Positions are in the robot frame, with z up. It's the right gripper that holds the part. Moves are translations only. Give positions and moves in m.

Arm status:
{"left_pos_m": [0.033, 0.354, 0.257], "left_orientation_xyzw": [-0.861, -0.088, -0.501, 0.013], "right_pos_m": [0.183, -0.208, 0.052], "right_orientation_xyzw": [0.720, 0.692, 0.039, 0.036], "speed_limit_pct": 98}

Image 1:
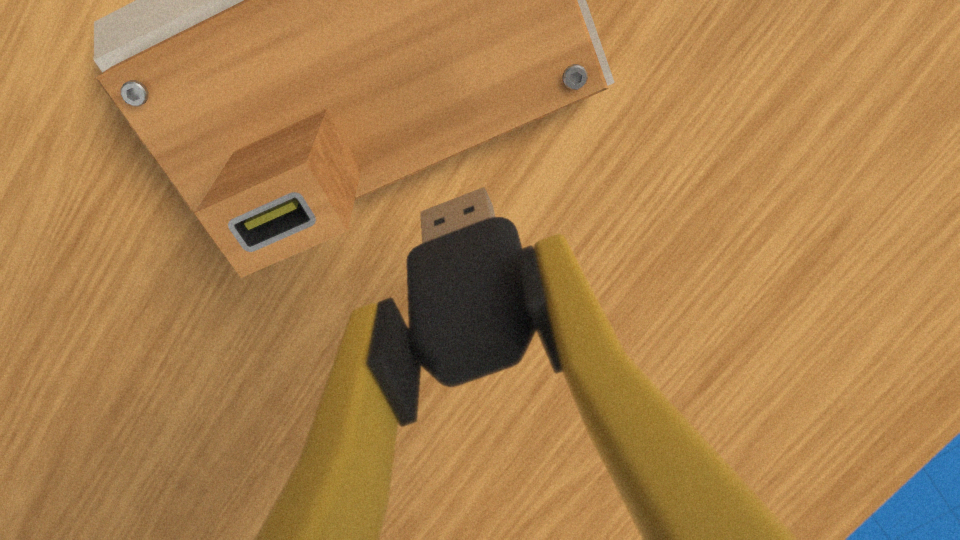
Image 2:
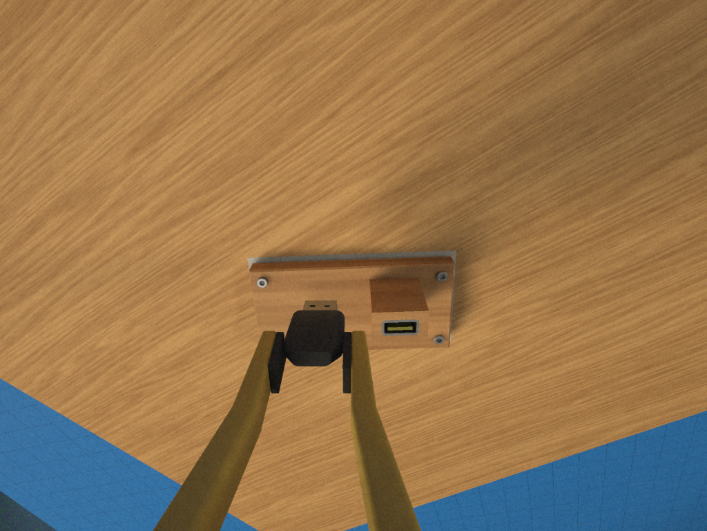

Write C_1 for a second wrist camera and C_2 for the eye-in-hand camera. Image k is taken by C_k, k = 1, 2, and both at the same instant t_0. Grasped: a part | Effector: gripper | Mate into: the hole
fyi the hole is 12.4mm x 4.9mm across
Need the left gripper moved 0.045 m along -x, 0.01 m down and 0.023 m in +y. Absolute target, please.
[-0.012, 0.377, 0.247]
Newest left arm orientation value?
[-0.861, -0.088, -0.501, 0.013]
